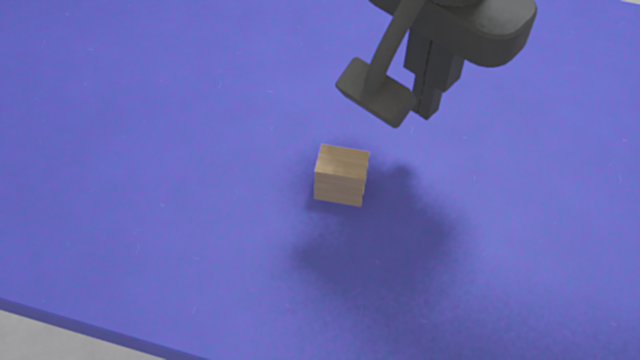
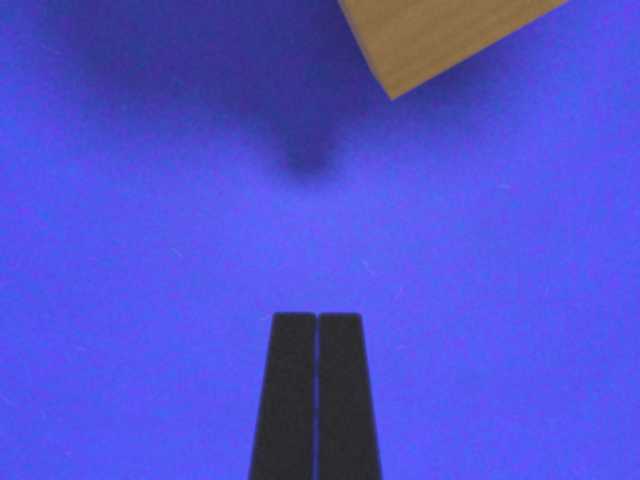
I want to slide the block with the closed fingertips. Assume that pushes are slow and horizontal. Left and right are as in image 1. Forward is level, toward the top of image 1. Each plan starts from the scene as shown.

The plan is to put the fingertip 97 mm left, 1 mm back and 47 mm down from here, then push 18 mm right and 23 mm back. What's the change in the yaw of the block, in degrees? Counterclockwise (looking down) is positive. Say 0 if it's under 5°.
7

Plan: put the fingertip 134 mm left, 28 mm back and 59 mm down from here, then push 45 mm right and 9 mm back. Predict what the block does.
It slides along with almost no turn.

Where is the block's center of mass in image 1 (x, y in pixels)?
[341, 175]

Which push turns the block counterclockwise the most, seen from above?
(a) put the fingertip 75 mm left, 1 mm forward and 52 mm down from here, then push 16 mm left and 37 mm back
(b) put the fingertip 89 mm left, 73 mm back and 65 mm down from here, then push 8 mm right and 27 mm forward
(a)

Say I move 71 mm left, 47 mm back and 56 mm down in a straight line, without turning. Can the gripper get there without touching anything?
No

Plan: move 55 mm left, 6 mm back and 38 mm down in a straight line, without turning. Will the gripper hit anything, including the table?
No
